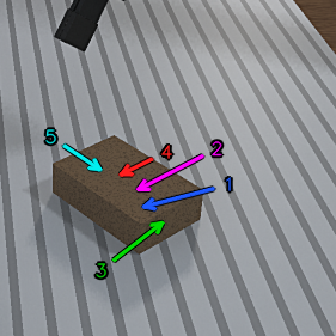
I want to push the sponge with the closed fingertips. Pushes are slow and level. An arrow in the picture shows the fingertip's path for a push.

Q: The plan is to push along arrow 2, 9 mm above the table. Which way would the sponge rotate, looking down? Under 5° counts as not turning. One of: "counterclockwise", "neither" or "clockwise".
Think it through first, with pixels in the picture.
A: The push goes from (202, 156) to (138, 189).
In the picture, it goes mostly left.
The center of mass is at (125, 191).
The push's line passes through the center of mass.
Pushing left, through the center of mass, slides it with almost no turn.
Answer: neither
